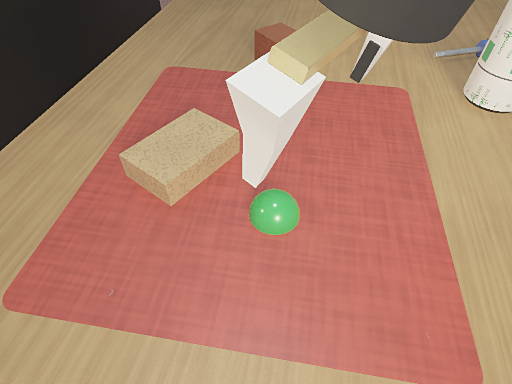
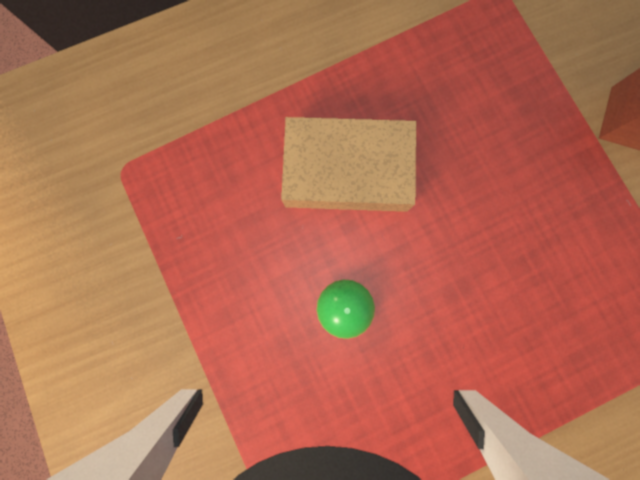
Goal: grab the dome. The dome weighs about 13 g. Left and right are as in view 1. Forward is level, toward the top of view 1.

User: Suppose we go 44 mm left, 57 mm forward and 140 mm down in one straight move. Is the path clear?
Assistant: No.
